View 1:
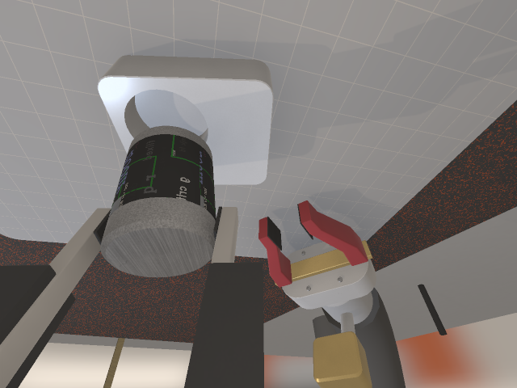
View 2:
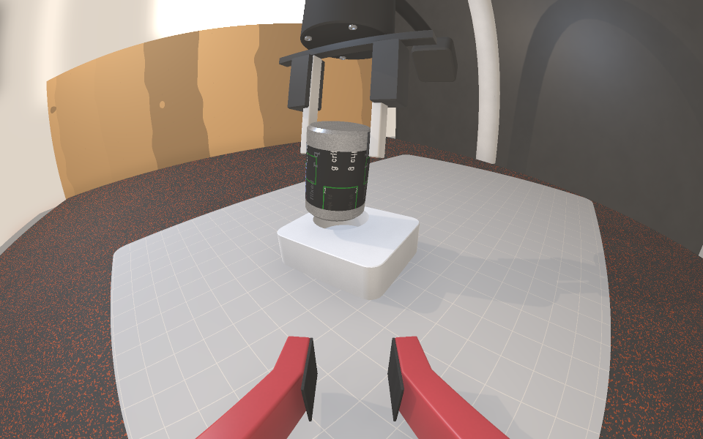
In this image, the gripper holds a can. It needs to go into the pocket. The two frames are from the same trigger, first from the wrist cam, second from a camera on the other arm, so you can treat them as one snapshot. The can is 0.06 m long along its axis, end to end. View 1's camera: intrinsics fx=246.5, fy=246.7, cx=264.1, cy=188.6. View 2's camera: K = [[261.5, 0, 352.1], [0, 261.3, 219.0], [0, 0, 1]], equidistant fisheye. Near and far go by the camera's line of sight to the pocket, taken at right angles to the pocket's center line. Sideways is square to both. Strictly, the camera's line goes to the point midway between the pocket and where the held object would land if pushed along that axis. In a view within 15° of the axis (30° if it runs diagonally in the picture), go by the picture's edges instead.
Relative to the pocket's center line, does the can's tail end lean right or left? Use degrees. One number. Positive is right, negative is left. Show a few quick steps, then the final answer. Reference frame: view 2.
Leading end at x=334, y=208
50 mm back along its center line: x=339, y=140
If it were straight, that would be at x=330, y=139
The difference has a component of 8.2 px right
At about 1.52 px/mm, that's 8.2 / 1.52 = 5.4 mm
Its tail end leans asin(5.4 / 50) = 6° that way, so its leading end points left
Final answer: 6
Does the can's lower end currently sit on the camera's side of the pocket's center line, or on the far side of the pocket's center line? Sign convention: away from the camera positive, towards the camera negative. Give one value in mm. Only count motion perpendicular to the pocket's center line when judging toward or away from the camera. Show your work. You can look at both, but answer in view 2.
View 2: leading end at x=334, y=208, pocket at x=340, y=216
View 1: leading end at x=172, y=157, pocket at x=167, y=127
Let g be the gap along the axis, d the offset away from view 2's camera, and s the offset to the right in view 2
s ≈ -4.3 mm
In view 2 it looks 6.7 mm out along the axis: 0.91 g + 0.42 d = 6.7
In view 1 it looks 7.6 mm across the axis (right is positive): -0.92 d + 0.4 s = 7.6
Solving: g = 12.0 mm, d = -10.1 mm
Final answer: -10.1
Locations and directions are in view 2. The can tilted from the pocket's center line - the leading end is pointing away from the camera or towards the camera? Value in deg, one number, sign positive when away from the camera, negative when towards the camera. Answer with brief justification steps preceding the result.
If it were straight, the can would be seen about 67° from end-on
It's seen about 63° from end-on
Its tail end leans 67 - 63 = 4° towards the camera, so its leading end points away from the camera
Final answer: 4
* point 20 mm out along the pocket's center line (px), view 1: x=159, y=151
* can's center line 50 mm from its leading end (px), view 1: x=164, y=234
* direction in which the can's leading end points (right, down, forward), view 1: [-0.18, -0.73, 0.66]
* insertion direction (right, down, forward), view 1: [-0.04, -0.74, 0.67]
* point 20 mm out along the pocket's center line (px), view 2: x=339, y=192
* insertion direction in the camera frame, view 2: [0.03, 0.90, 0.43]
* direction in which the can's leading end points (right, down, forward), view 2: [-0.09, 0.87, 0.49]
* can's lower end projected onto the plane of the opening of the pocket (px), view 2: x=335, y=223
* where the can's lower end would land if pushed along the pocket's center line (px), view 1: x=177, y=143
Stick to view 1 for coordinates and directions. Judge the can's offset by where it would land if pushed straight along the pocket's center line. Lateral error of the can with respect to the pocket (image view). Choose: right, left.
Right
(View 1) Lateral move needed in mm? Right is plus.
-7.3 mm
